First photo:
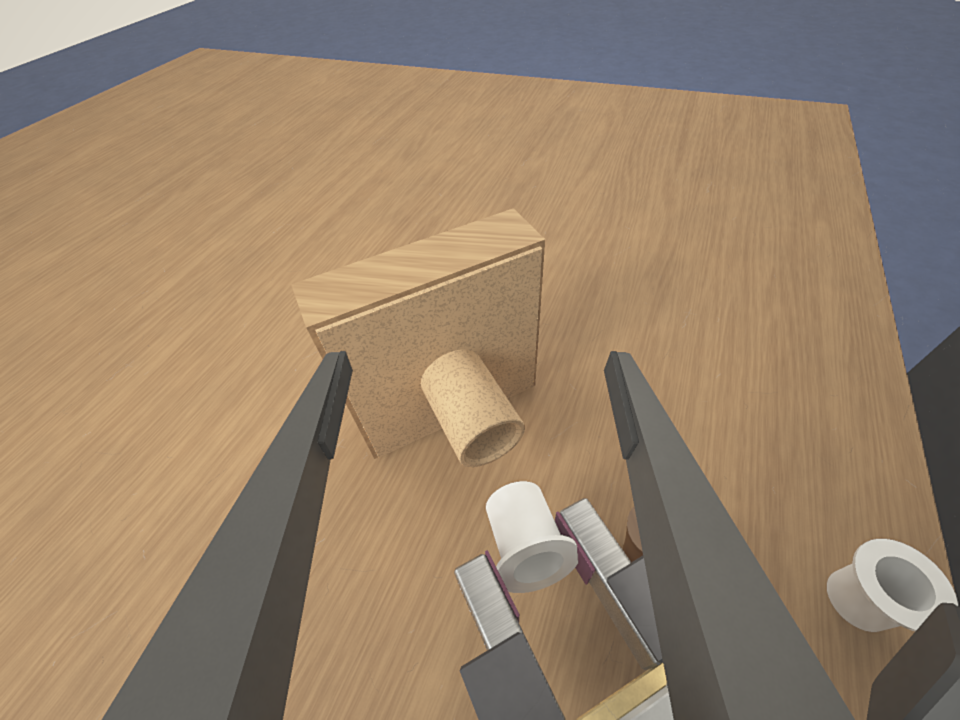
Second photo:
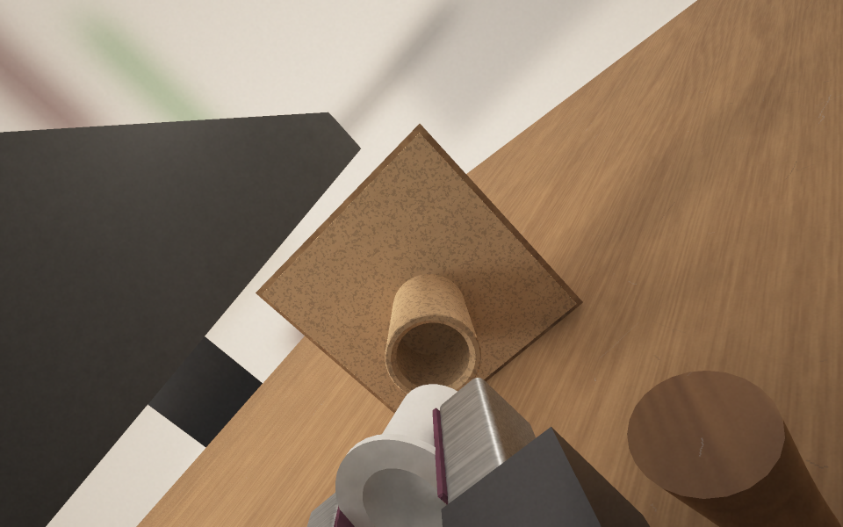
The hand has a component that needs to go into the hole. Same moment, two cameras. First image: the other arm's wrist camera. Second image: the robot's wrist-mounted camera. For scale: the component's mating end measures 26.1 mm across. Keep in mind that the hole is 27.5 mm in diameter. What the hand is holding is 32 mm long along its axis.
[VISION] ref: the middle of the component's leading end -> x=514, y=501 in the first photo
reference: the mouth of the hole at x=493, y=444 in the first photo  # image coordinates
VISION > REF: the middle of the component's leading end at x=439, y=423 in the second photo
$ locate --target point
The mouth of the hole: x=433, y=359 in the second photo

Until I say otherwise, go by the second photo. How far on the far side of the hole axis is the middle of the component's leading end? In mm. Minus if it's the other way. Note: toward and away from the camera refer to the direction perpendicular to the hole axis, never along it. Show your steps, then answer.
The second photo: leading end at x=439, y=423, hole at x=433, y=359
The first photo: leading end at x=514, y=501, hole at x=493, y=444
Let g be the gap along the axis, d the offset away from the second photo's camera, and s the offset to the right in the second photo
s ≈ 0.3 mm
In the second photo it looks 19.1 mm out along the axis: 0.5 g + 0.87 d = 19.1
In the first photo it looks 26.2 mm out along the axis: 0.9 g + 0.27 d + 0.34 s = 26.2
Solving: g = 27.1 mm, d = 6.4 mm
So: 6.4
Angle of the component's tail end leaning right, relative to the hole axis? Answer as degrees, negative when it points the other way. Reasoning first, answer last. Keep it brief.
Leading end at x=439, y=423
30 mm back along its center line: x=407, y=501
If it were straight, that would be at x=447, y=511
The difference has a component of 39.5 px left
At about 4.33 px/mm, that's 39.5 / 4.33 = 9.1 mm
Its tail end leans asin(9.1 / 30) = 18° that way, so its leading end points right
So: -18
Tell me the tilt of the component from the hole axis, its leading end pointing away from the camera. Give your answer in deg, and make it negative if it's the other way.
4
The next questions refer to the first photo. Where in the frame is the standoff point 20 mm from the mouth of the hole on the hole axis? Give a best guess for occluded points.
x=513, y=479
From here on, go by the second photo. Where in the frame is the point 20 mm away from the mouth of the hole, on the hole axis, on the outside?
x=435, y=391
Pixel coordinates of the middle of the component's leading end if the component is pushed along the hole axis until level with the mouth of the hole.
x=435, y=374
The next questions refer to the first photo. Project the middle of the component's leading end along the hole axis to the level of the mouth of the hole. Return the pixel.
x=486, y=453
